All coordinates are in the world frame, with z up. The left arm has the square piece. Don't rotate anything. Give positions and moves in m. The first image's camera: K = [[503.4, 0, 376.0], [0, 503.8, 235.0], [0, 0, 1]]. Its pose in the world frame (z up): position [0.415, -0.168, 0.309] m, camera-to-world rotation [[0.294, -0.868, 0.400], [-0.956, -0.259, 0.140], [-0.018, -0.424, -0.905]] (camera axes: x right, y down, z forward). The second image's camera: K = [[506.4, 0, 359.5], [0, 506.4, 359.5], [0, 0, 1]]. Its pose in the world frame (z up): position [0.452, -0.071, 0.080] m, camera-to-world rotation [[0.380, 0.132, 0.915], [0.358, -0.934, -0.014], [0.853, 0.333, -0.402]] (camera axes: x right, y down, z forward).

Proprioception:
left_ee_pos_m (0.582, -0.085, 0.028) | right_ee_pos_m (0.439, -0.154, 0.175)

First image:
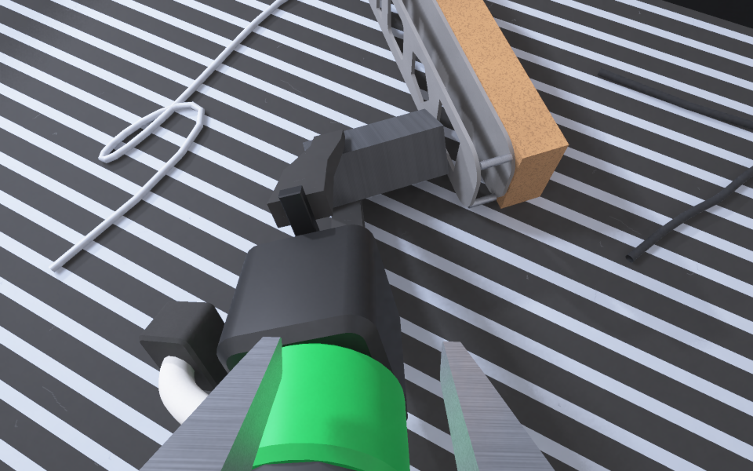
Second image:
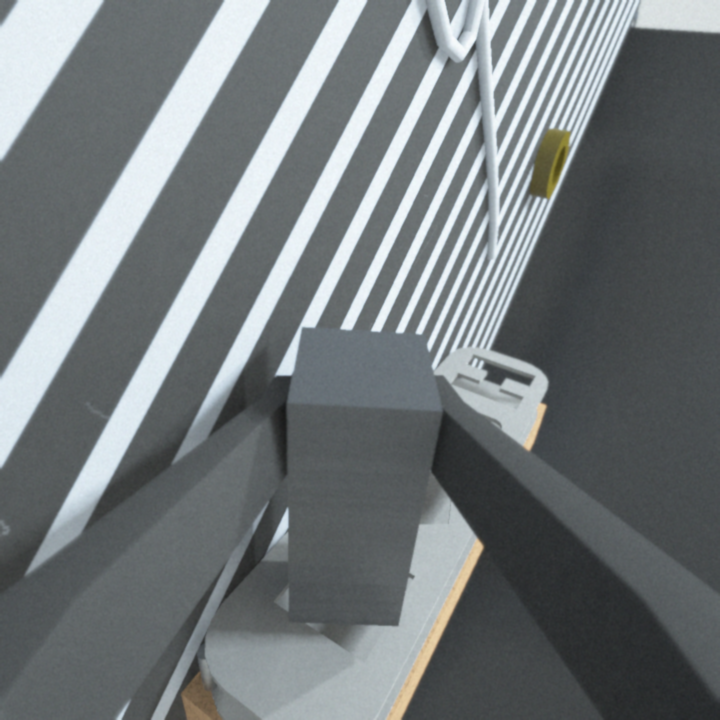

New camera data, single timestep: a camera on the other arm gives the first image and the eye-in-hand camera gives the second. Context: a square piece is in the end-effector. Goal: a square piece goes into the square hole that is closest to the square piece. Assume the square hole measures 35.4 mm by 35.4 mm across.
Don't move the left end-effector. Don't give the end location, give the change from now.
(0.000, 0.000, 0.000)
